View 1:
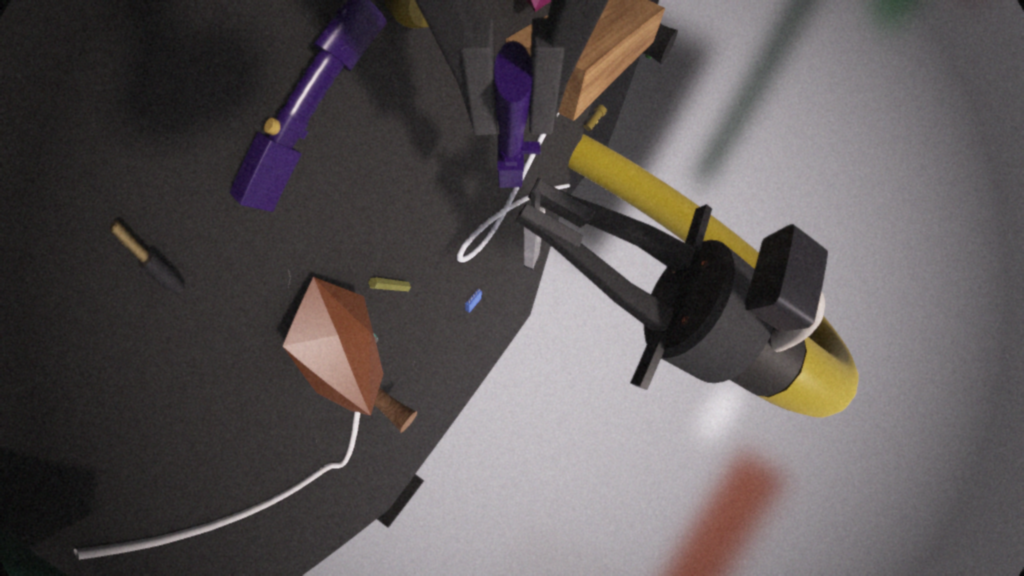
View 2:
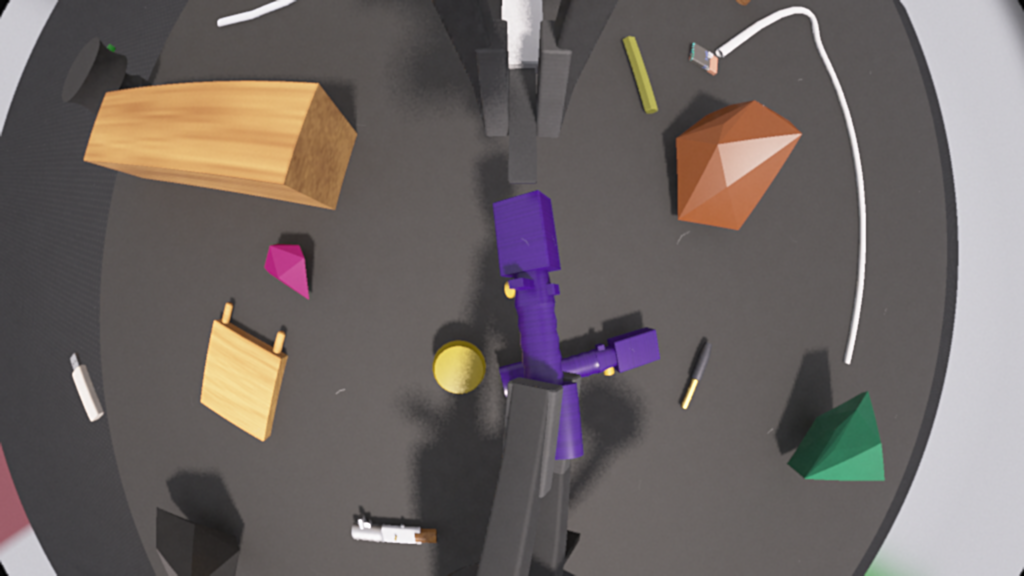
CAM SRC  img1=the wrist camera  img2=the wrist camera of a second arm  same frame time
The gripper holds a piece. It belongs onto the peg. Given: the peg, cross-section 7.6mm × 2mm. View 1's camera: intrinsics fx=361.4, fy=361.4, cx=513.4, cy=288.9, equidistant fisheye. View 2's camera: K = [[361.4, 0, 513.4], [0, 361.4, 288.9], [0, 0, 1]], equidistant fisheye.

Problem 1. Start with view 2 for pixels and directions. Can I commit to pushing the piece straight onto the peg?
No. Tilt the piece's back end 7 degrees to the left and 7 degrees further from the camera, pivoting on its leading end. Turn it 24 degrees clockwise, as seen from its back end. Shift the piece 13 mm nearer to the camera. Then push it straight on.
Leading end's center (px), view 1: [510, 171]
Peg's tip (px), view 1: [536, 184]
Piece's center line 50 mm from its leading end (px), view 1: [511, 118]
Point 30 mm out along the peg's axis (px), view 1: [539, 147]
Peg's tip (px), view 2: [522, 183]
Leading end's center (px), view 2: [521, 200]
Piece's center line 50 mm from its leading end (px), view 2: [542, 367]
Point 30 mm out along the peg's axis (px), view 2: [522, 295]
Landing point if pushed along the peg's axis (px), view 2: [521, 195]
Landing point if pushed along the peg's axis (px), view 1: [510, 172]
